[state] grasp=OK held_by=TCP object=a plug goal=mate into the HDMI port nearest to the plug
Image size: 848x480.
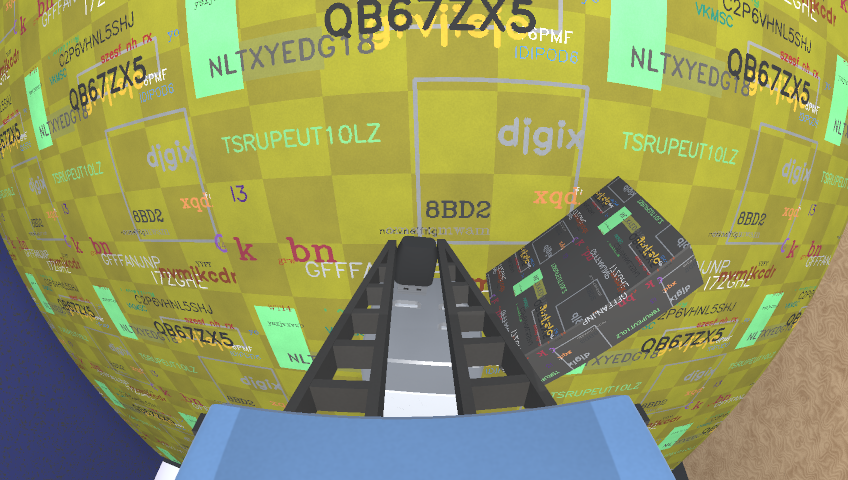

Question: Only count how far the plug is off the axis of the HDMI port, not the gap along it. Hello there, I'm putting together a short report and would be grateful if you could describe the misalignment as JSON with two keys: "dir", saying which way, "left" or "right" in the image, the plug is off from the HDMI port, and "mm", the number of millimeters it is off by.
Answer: {"dir": "right", "mm": 2.5}
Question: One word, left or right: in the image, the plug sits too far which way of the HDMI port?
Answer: right
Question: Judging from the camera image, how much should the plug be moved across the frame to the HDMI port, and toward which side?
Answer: 2.5 mm toward the left
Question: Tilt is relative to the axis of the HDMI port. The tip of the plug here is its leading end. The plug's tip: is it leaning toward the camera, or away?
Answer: away
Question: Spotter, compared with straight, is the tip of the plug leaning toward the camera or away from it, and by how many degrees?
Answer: Away from the camera, 11°
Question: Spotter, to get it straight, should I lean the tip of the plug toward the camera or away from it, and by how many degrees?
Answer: Toward the camera, 11°
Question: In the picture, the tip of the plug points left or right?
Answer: left
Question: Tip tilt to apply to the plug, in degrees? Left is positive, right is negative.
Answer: -4°
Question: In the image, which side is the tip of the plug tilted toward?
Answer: Left
